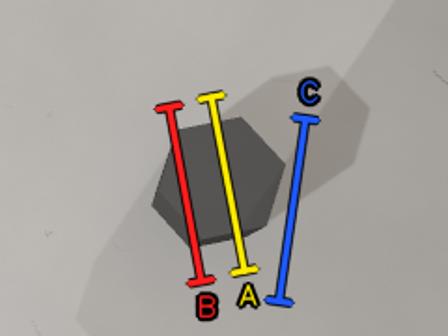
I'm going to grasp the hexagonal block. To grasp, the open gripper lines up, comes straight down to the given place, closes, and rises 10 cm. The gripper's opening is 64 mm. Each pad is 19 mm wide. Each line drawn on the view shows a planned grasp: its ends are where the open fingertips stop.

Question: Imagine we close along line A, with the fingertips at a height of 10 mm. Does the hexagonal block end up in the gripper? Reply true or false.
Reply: true
